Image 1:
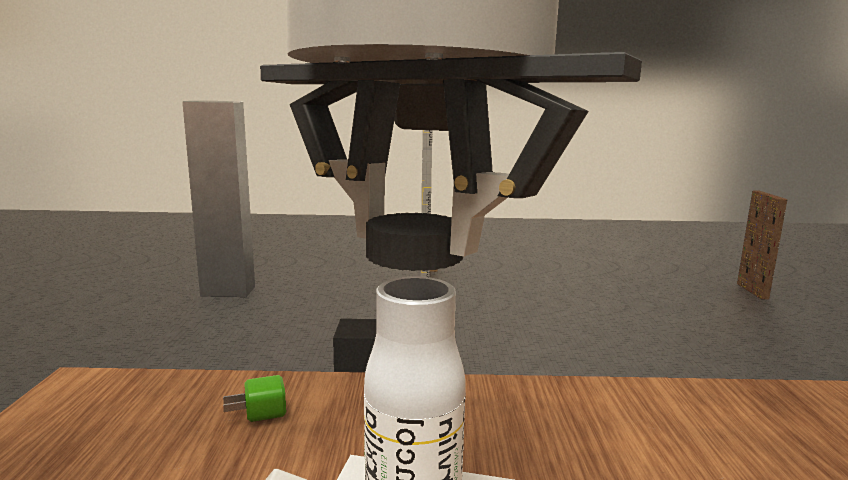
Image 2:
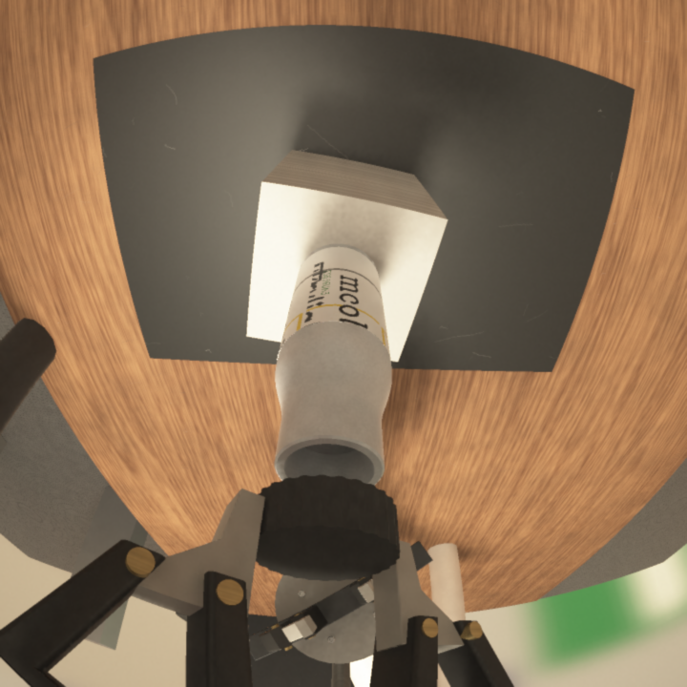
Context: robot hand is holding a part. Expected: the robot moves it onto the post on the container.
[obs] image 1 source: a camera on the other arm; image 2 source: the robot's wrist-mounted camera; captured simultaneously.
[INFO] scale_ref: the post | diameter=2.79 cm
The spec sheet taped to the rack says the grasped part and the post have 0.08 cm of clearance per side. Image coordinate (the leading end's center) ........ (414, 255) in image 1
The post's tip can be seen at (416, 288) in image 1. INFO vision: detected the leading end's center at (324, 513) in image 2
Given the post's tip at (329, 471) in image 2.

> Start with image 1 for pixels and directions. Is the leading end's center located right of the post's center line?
No

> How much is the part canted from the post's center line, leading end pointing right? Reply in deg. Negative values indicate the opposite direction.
0

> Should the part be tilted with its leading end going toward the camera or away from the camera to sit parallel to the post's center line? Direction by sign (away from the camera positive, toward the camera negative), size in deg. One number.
0

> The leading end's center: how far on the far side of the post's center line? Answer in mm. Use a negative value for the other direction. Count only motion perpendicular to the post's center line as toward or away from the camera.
0
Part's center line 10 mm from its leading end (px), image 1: (415, 227)
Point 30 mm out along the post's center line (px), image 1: (417, 204)
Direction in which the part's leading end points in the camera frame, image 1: [-0.02, 0.97, 0.26]
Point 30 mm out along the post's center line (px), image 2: (324, 584)
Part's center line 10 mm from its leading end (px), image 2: (322, 552)
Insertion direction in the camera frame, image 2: [0.02, -0.60, 0.80]
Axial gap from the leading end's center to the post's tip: 12 mm
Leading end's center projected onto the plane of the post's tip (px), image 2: (326, 471)
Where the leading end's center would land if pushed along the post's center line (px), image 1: (414, 288)

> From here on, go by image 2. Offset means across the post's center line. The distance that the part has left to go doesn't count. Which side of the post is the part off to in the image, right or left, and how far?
Left, 1 mm

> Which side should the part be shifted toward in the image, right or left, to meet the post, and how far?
Right, 1 mm
